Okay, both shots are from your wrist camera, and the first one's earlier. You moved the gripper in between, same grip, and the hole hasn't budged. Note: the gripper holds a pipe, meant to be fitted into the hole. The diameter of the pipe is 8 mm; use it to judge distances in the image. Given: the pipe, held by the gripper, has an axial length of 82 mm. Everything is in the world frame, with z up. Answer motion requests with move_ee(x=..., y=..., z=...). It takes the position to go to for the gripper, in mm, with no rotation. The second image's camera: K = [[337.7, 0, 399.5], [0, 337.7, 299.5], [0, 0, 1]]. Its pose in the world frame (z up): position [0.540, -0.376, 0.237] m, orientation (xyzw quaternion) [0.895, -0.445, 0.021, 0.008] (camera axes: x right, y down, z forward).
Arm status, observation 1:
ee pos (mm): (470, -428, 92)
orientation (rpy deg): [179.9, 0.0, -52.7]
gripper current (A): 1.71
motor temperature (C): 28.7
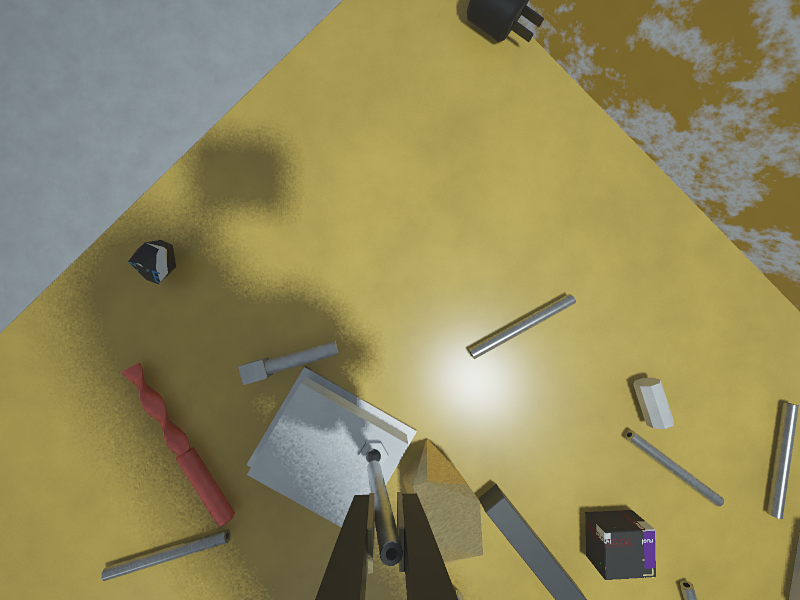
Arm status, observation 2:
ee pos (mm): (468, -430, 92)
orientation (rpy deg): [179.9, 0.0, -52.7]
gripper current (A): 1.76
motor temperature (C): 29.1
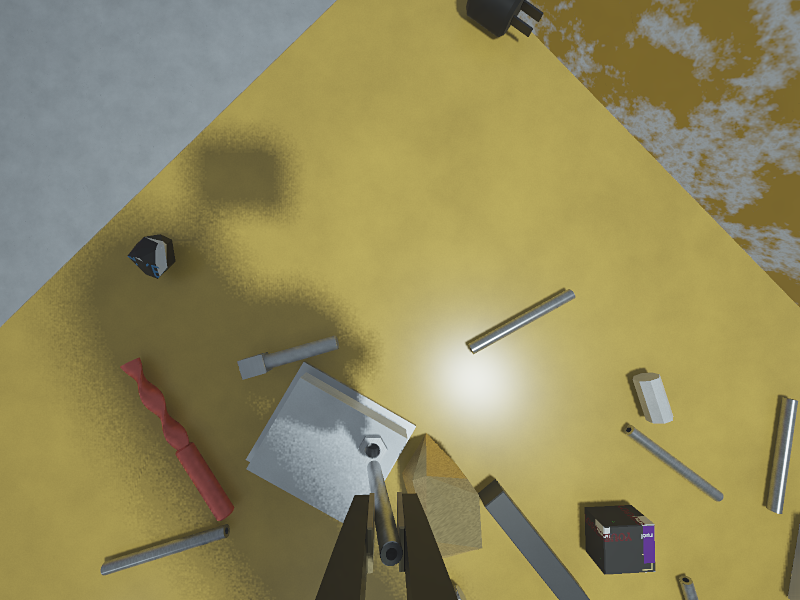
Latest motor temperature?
29.1 C
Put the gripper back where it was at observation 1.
move_ee(x=470, y=-428, z=92)
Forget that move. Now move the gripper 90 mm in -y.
move_ee(x=468, y=-520, z=92)
